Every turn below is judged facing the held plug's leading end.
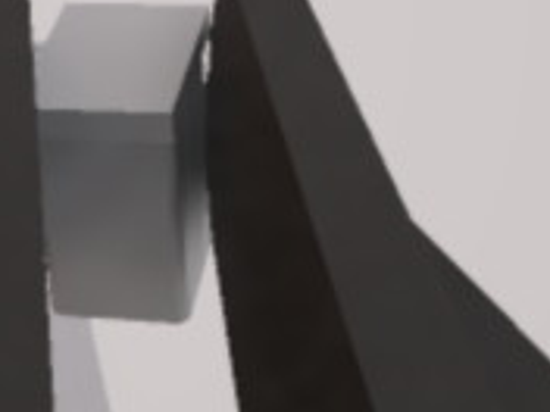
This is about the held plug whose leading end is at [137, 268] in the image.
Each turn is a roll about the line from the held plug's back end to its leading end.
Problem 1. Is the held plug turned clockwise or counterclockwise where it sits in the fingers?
Counterclockwise
